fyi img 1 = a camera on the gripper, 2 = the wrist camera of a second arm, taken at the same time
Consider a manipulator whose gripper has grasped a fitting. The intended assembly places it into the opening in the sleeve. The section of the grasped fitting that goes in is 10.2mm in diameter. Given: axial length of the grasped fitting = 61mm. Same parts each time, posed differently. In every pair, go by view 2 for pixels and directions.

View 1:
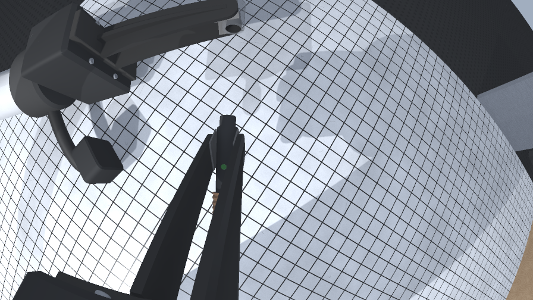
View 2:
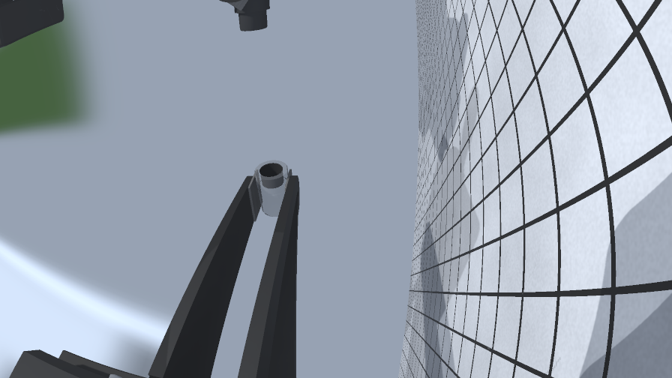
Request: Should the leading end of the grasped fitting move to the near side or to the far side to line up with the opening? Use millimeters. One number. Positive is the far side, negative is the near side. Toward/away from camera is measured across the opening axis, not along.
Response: 0.0

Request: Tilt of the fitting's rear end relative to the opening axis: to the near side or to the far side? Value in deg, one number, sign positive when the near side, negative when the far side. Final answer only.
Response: 0

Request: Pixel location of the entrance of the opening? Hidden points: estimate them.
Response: [271, 169]

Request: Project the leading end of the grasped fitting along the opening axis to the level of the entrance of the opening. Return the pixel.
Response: [271, 169]

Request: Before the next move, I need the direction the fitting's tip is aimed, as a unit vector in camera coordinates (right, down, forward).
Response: [0.00, 0.77, 0.64]

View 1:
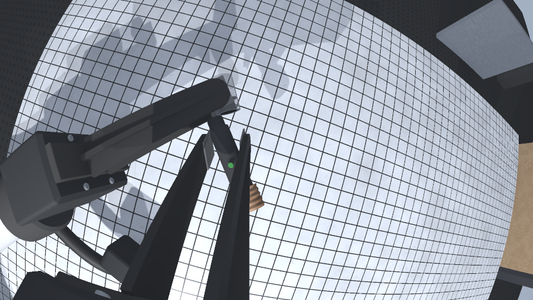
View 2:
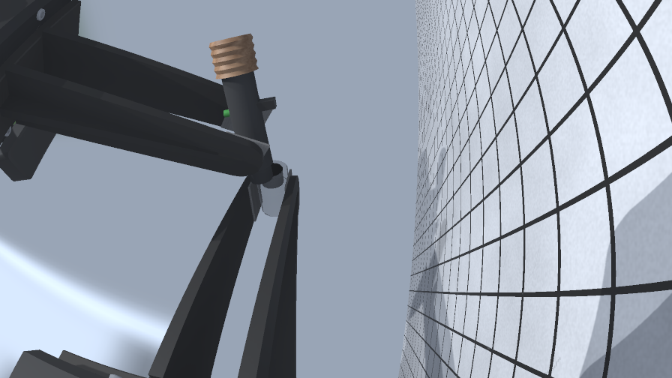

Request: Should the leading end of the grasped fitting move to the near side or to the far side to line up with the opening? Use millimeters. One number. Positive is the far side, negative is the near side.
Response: 8.6

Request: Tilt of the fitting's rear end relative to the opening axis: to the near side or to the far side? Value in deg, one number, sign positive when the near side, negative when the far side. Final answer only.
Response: -10

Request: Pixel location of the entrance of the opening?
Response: [271, 169]

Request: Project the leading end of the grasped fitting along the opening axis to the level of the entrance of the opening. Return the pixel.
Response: [262, 182]

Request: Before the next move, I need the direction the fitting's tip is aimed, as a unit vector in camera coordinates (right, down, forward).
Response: [0.12, 0.85, 0.51]

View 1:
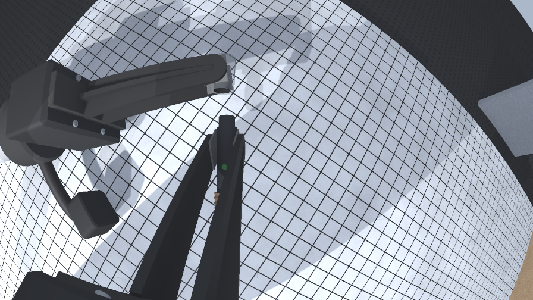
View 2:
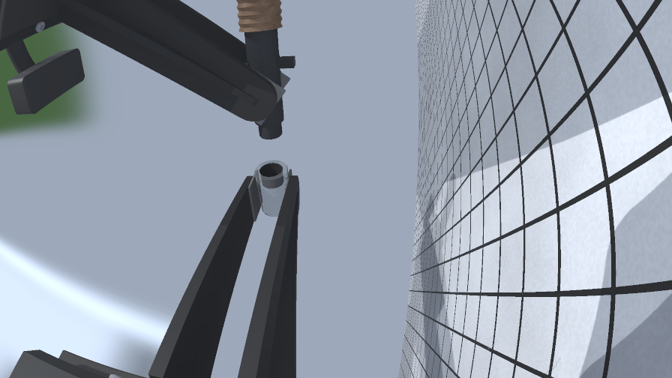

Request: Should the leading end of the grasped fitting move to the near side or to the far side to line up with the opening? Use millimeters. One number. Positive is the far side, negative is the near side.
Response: -3.2

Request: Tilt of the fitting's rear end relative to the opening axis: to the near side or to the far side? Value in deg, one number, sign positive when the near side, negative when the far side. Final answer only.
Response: -2

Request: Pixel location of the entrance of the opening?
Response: [271, 169]

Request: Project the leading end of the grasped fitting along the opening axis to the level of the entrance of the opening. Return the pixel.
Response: [275, 165]

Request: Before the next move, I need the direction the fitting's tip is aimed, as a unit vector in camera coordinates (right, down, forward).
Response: [0.00, 0.79, 0.61]

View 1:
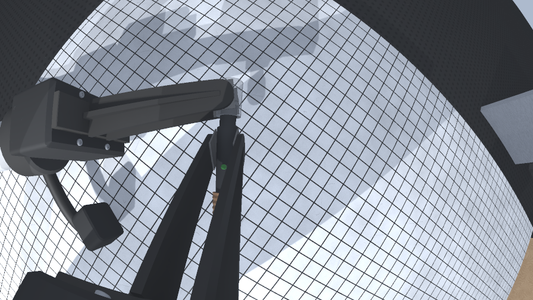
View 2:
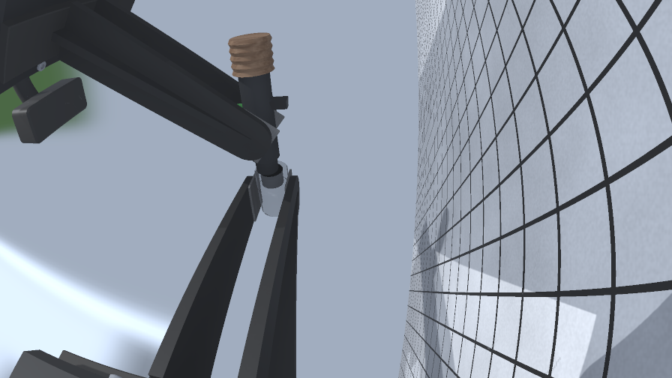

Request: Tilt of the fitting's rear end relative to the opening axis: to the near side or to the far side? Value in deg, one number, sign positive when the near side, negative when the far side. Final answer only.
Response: -2

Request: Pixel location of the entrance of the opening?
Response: [271, 169]

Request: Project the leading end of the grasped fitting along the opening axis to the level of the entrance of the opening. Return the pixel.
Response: [267, 169]

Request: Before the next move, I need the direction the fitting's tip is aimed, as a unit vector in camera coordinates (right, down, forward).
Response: [0.02, 0.79, 0.61]
